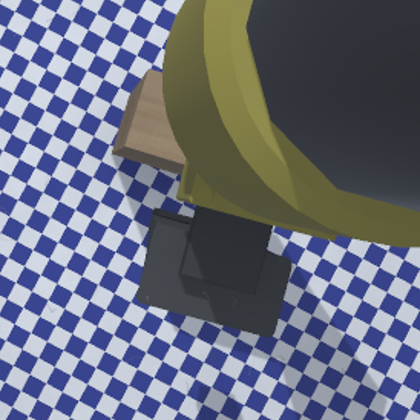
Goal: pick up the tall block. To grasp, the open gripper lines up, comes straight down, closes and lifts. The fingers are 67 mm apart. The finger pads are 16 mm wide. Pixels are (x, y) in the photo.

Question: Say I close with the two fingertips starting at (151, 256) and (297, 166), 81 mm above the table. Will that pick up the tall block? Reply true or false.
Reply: false
